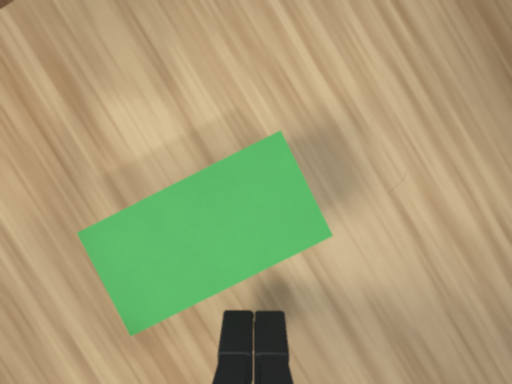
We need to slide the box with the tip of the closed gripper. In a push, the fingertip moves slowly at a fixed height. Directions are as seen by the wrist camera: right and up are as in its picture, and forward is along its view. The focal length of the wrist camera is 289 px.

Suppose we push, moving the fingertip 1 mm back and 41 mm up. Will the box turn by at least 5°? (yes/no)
yes
